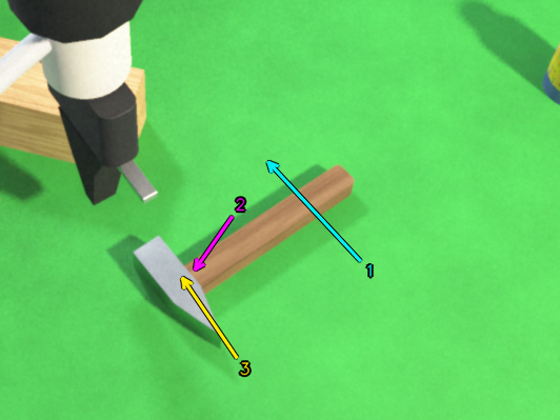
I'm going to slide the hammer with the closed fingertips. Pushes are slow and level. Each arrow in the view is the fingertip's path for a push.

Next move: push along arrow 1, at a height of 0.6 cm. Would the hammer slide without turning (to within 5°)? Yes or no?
No
